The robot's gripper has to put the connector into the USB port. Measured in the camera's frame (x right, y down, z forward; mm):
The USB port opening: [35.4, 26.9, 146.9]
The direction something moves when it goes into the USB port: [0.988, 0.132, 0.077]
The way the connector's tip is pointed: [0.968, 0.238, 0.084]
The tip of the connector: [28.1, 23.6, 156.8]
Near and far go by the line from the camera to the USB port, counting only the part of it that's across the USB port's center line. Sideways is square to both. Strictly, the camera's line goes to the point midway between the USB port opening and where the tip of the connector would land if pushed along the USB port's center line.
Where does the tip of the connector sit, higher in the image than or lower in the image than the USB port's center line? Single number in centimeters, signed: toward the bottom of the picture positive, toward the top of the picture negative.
-0.37
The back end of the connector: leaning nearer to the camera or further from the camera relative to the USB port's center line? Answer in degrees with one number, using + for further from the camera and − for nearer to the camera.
-1
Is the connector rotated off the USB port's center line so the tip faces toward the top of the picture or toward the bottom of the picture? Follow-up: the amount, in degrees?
down, 6 degrees
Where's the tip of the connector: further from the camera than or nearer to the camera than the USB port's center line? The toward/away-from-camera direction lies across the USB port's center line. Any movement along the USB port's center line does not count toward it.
further
